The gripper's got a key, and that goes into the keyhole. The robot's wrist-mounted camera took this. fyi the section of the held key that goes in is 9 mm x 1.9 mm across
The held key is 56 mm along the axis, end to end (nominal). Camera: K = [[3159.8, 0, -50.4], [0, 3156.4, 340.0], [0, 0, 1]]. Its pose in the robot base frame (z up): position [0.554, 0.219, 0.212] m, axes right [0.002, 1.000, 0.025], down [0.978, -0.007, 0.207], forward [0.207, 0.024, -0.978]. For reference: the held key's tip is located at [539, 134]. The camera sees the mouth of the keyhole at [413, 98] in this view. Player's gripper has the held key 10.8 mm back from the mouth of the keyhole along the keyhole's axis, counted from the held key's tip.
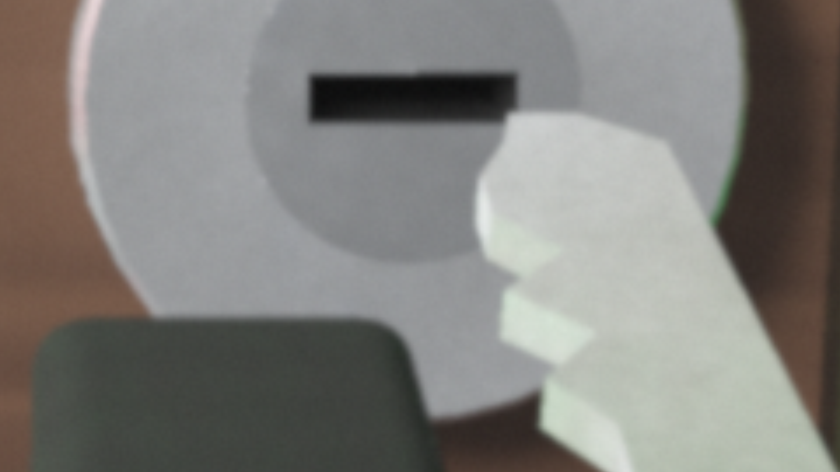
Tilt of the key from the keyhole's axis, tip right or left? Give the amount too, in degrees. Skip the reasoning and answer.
1° right

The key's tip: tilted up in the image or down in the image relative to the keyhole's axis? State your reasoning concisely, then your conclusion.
Tip at [539, 134]
20 mm back along its center line: [633, 355]
If it were straight, that would be at [658, 216]
The difference has a component of 142.4 px down in the image
At about 27.91 px/mm, that's 142.4 / 27.91 = 5.1 mm
Its back end leans asin(5.1 / 20) = 15° that way, so its tip points up in the image
Final answer: Up

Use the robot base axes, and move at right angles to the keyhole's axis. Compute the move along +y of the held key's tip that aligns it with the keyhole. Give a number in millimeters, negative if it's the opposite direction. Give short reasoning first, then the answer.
Move right ≈ -3.4 mm, along [0.00, 1.00, 0.00]
Move down in the image ≈ -0.1 mm, along [1.00, 0.00, 0.00]
y: -3.4 × 1.0 + -0.1 × 0.0 = -3.4 mm
Final answer: -3.4

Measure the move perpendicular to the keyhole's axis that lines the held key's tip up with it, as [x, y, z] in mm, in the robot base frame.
[-0.1, -3.4, 0.0]

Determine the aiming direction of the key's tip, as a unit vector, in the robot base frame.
[-0.26, 0.02, -0.97]

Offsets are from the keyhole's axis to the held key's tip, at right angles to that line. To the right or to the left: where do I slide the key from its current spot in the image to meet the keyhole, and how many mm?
To the left, 3.4 mm

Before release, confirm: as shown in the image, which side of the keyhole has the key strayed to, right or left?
Right

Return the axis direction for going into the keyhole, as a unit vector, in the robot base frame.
[0.00, 0.00, -1.00]

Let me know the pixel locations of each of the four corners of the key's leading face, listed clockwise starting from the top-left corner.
[508, 112], [574, 112], [570, 156], [505, 156]

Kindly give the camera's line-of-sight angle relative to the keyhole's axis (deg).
12

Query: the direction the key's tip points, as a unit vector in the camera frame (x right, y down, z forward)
[0.00, -0.45, 0.89]

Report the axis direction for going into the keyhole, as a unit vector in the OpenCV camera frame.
[-0.02, -0.21, 0.98]

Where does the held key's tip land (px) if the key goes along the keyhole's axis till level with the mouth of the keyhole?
[489, 99]
